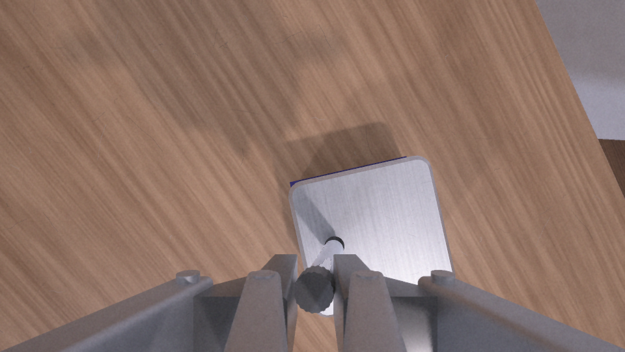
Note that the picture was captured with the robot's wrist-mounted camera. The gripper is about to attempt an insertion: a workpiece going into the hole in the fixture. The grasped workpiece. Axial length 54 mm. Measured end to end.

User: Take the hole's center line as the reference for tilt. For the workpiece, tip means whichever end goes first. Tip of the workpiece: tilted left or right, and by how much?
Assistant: Right by 9.0°
